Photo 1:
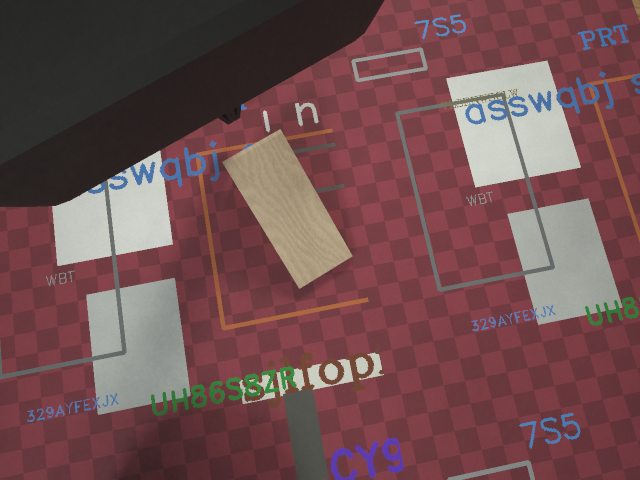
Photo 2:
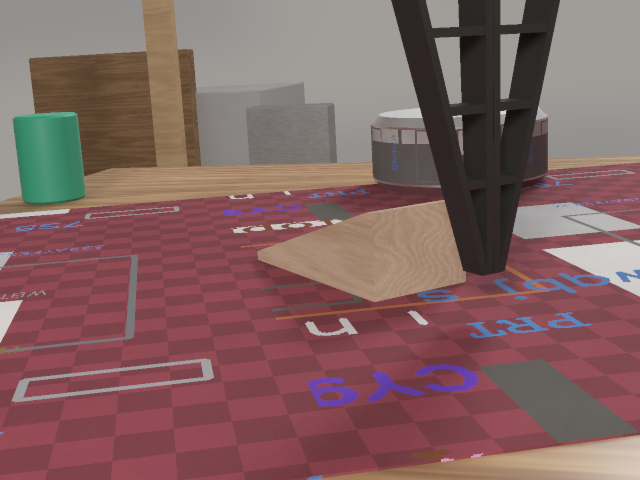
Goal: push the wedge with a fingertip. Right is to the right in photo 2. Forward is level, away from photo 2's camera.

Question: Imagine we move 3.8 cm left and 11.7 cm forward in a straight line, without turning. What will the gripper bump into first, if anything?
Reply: The wedge
